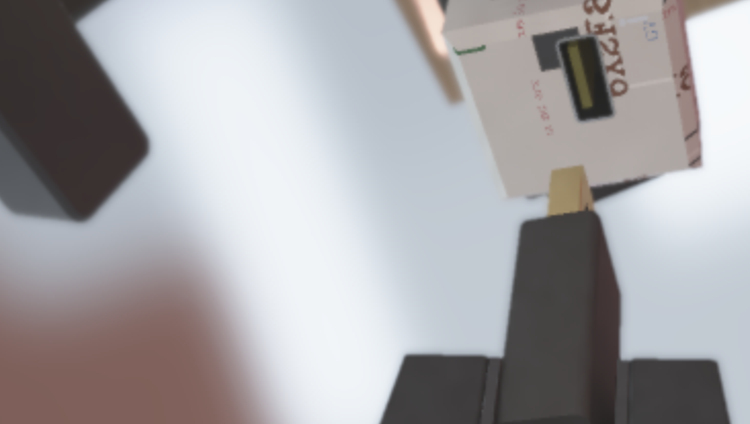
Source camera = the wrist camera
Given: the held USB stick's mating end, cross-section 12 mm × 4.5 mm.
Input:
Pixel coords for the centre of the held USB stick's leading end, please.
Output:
[577, 201]
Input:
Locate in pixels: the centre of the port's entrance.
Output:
[586, 80]
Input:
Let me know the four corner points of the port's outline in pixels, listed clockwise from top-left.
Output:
[557, 42], [594, 35], [613, 115], [578, 121]
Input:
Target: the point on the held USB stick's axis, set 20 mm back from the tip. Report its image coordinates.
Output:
[569, 303]
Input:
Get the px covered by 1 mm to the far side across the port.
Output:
6.4
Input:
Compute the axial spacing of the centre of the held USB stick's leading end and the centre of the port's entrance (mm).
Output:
15.1
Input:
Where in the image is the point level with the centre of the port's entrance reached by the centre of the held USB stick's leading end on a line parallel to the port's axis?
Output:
[582, 136]
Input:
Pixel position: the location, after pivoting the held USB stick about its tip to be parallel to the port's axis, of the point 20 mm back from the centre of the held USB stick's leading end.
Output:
[569, 303]
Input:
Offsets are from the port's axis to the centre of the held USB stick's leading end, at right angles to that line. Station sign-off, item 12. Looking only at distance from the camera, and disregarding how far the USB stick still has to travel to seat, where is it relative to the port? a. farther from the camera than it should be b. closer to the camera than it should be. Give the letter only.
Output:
a
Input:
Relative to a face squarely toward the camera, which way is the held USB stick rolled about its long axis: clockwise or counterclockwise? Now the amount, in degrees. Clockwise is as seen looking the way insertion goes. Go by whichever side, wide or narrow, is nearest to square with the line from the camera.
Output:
16° counterclockwise
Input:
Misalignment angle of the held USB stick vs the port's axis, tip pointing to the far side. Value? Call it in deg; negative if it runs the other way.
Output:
0
